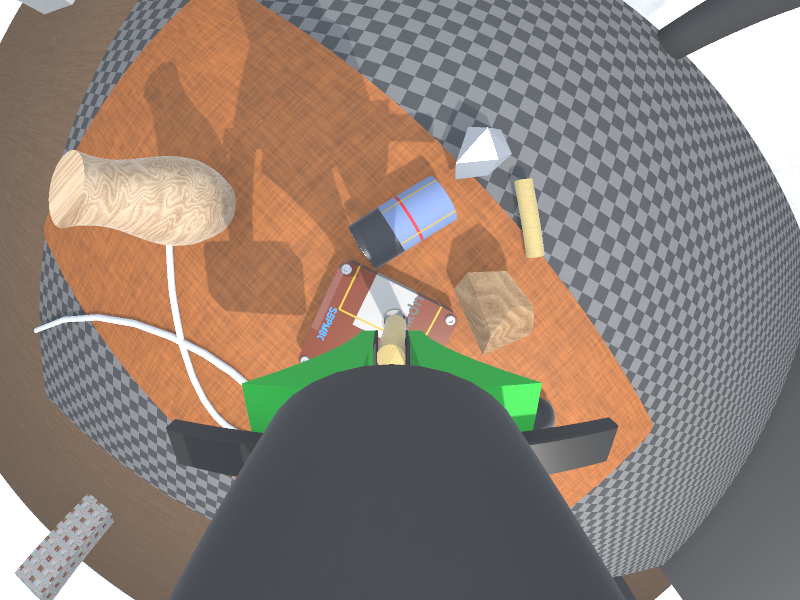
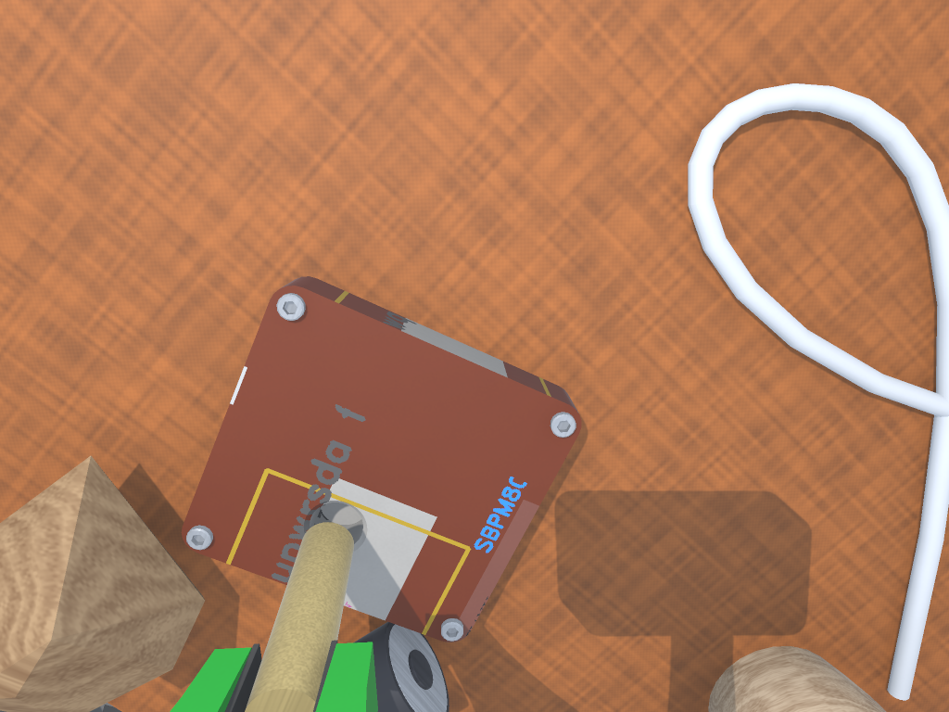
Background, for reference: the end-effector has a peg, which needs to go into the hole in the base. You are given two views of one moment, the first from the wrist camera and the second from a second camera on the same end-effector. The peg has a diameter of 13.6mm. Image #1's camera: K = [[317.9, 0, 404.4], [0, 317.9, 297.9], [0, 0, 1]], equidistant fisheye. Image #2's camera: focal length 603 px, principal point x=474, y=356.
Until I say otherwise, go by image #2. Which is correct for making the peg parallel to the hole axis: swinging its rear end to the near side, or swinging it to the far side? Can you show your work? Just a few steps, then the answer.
Tip at x=328, y=545
50 mm back along its center line: x=289, y=696
If it were straight, that would be at x=275, y=701
The difference has a component of 8.0 px to the near side
At about 4.42 px/mm, that's 8.0 / 4.42 = 1.8 mm
Its rear end leans asin(1.8 / 50) = 2° that way, so its tip points to the far side
=> Far side
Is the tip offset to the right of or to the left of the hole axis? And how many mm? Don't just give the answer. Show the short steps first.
Tip at x=328, y=545, hole at x=335, y=528
Gap along the axis ≈ 8.6 mm
Pushed straight in, it lands at x=334, y=527
Its miss has a component of 1.9 px left
Scale that way ≈ 3.64 px/mm
Offset = 1.9 / 3.64 = 0.5 mm
=> Left, 0.5 mm
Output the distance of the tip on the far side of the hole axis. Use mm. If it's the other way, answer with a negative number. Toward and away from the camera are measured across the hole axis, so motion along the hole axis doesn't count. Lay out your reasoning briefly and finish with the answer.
Image #2: tip at x=328, y=545, hole at x=335, y=528
Image #1: tip at x=395, y=325, hole at x=394, y=321
Let g be the gap along the axis, d the offset away from image #2's camera, and s the offset to the right in image #2
s ≈ -0.5 mm
In image #2 it looks 4.5 mm out along the axis: 0.55 g + 0.84 d = 4.5
In image #1 it looks 2.5 mm out along the axis: 0.25 g - 0.89 d - 0.39 s = 2.5
Solving: g = 8.5 mm, d = -0.2 mm
=> -0.2
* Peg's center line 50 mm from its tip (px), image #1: x=391, y=353
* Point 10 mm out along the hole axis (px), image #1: x=395, y=325
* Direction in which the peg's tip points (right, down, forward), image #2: [-0.09, -0.25, 0.96]
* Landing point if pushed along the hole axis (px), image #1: x=395, y=321
